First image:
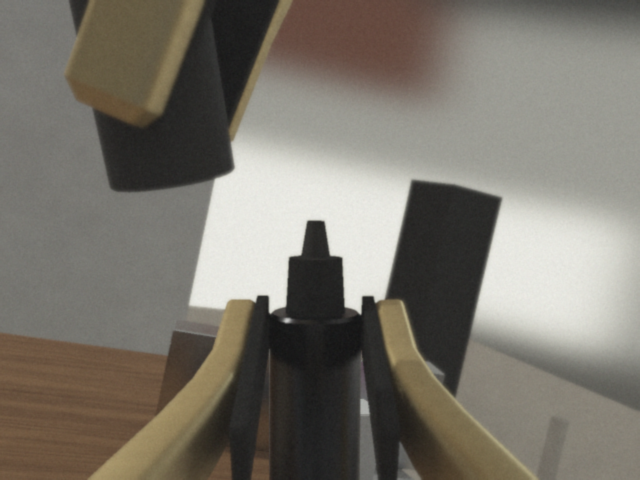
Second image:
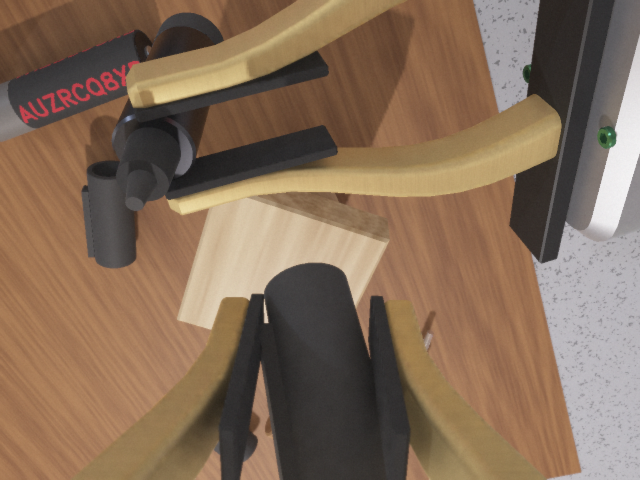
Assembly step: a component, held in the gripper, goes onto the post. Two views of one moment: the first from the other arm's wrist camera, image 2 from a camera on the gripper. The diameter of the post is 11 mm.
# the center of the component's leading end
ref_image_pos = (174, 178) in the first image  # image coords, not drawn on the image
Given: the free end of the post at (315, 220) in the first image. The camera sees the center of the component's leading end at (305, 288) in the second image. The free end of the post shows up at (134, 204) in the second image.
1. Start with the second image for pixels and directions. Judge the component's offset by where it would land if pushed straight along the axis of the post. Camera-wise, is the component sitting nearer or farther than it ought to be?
farther

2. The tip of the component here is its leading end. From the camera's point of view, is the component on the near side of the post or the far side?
The far side.

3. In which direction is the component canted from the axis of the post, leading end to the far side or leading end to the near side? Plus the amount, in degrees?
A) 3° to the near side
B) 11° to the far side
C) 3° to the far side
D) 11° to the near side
A

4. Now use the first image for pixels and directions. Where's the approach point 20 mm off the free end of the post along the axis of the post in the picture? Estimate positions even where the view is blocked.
(316, 108)

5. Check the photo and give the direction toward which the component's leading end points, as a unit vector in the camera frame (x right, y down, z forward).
[0.12, 0.96, 0.26]

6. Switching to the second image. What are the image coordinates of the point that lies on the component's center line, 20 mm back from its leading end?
(327, 382)

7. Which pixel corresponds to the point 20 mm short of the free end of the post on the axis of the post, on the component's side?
(105, 286)

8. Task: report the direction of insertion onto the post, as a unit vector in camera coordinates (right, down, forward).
[0.01, -0.69, 0.72]

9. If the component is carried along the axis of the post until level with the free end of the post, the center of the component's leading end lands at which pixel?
(306, 264)

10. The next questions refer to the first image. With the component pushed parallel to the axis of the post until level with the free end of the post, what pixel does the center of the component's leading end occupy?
(174, 227)

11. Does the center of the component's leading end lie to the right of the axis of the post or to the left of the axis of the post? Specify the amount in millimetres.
21.5 mm left

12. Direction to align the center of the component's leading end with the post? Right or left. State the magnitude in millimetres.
21.5 mm right
